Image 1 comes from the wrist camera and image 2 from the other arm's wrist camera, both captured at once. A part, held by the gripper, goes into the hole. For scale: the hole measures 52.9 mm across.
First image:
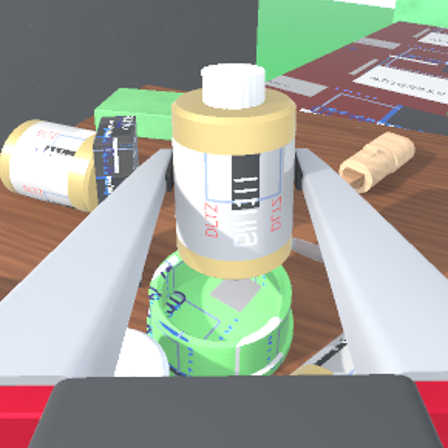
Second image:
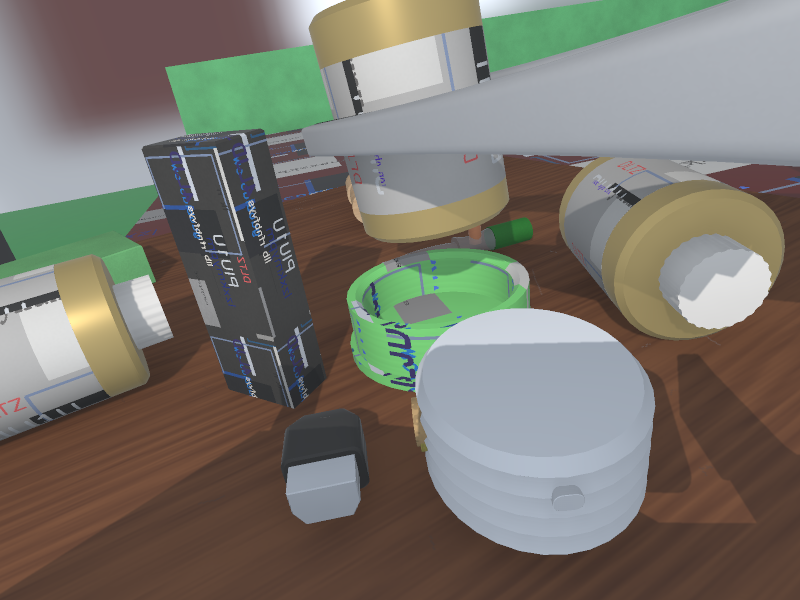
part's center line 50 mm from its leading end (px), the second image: (402,57)
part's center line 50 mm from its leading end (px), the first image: (233,136)
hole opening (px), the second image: (436,282)
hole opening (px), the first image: (220,285)
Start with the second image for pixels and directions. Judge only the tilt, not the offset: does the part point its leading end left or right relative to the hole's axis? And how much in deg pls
right, 6 deg
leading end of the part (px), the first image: (234,245)
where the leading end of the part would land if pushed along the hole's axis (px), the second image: (443,276)
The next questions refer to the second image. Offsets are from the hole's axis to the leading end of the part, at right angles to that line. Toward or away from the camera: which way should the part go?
Toward the camera
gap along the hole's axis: 0.022 m
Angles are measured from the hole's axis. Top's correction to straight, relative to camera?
2° toward the camera.
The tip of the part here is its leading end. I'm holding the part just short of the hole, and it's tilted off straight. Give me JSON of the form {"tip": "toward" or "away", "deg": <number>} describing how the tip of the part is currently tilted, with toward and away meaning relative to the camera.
{"tip": "toward", "deg": 2}
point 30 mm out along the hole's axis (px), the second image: (425,198)
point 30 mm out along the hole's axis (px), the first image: (221,230)
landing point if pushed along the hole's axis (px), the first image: (233,285)
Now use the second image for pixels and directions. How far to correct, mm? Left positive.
3 mm
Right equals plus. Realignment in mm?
-3 mm
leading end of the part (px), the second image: (436,217)
